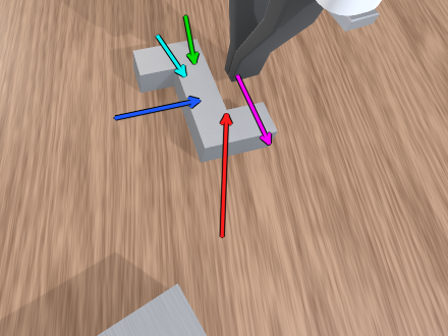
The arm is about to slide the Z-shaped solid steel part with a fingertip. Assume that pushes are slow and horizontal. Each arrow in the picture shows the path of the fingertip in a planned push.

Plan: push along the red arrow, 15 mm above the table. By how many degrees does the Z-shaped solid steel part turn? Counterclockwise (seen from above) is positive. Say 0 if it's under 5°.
11
